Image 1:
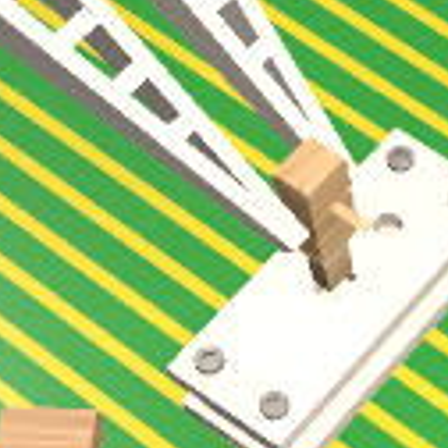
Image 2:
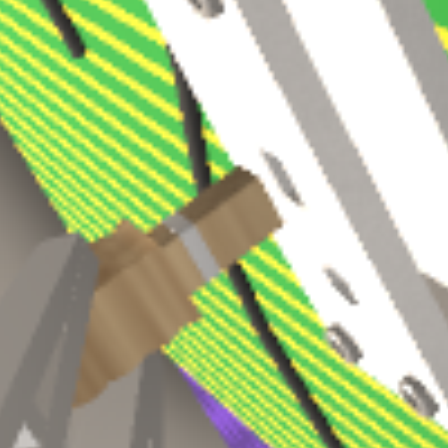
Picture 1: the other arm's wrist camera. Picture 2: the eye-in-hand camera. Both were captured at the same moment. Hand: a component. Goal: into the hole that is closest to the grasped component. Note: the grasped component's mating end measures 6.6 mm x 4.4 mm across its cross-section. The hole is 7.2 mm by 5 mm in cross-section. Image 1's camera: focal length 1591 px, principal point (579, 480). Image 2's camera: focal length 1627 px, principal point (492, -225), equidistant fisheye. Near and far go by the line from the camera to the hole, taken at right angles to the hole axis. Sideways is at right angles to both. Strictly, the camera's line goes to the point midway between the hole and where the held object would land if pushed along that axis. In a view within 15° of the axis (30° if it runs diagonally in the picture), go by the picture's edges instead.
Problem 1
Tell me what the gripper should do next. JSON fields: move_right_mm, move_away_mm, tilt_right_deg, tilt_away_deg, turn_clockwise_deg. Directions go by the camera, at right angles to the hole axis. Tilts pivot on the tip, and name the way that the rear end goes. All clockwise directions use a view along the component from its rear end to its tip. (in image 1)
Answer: {"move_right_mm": 0.0, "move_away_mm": 0.0, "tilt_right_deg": 0, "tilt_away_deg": 0, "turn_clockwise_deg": 0}
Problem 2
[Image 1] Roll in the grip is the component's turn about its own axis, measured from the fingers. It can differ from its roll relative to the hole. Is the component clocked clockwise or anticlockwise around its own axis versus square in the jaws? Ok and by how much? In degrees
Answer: 0°
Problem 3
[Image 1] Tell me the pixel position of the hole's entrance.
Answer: (334, 282)
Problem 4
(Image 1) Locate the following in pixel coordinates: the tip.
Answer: (333, 274)
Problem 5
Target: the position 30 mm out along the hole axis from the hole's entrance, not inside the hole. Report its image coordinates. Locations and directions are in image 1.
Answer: (313, 186)
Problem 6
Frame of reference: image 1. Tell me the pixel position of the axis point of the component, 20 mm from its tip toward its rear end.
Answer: (318, 211)
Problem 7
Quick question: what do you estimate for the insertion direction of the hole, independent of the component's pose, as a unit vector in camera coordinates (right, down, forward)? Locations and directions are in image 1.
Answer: [-0.02, 0.42, 0.91]
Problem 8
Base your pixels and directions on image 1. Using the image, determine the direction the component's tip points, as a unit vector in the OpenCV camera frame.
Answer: [-0.02, 0.42, 0.91]
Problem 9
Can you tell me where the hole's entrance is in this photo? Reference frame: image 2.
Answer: (282, 179)
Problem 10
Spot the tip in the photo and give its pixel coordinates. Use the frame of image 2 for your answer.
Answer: (262, 194)
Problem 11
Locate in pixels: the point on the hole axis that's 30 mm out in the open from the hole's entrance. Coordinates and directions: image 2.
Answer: (45, 353)
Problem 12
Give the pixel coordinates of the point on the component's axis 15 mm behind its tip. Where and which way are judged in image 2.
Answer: (145, 281)
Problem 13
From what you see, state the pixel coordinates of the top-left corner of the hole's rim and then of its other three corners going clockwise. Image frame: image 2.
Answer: (255, 145), (279, 160), (308, 213), (284, 197)
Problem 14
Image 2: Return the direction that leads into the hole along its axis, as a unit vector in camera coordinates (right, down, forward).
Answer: [0.72, -0.49, 0.48]
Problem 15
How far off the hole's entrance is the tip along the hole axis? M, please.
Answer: 0.0026 m
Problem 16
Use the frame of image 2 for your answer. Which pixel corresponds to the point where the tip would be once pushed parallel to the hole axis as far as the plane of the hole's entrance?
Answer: (282, 179)
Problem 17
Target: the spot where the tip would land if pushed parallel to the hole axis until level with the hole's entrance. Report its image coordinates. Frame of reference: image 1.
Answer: (334, 282)
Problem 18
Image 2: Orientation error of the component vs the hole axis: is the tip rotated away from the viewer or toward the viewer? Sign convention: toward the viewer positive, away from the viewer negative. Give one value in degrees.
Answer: 0
